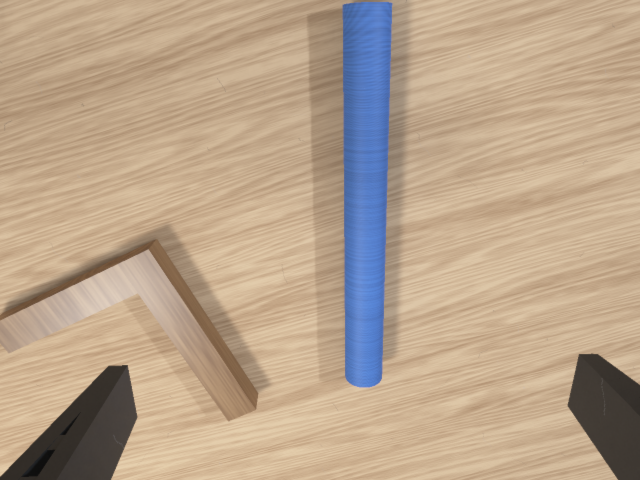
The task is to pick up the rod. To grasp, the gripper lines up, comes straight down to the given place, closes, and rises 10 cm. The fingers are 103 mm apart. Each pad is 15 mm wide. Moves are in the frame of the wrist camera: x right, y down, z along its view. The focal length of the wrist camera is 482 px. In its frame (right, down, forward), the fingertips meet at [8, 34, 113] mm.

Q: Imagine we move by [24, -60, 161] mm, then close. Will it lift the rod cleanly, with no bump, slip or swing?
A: Yes
